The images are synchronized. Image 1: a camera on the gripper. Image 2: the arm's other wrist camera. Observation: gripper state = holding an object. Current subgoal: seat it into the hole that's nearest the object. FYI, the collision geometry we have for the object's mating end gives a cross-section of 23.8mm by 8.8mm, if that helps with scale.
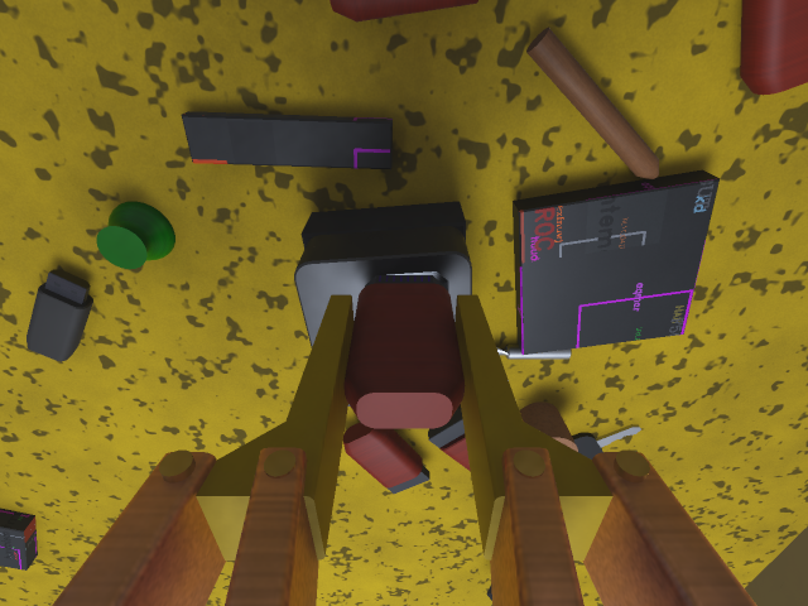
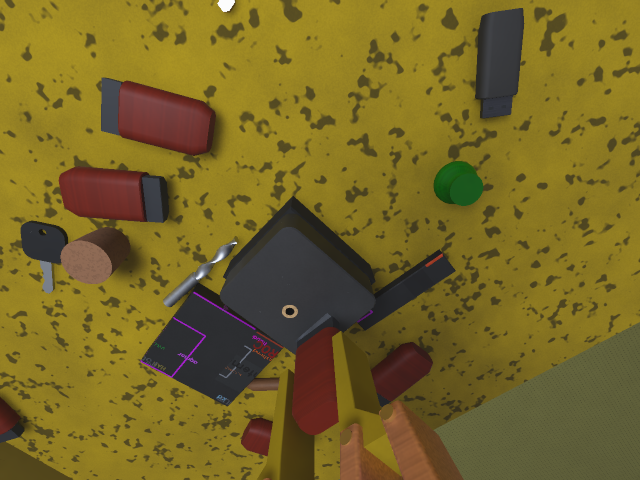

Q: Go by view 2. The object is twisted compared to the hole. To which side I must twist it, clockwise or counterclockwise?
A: Counterclockwise

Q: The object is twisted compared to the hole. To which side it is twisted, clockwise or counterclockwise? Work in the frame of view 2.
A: Clockwise

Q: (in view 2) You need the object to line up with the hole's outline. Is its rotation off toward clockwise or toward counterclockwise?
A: It's off toward clockwise.

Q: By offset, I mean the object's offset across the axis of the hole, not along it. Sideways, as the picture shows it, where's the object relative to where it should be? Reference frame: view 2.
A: Too far right

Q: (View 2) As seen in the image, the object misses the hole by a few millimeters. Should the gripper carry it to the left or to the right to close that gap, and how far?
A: To the left, 1.6 mm
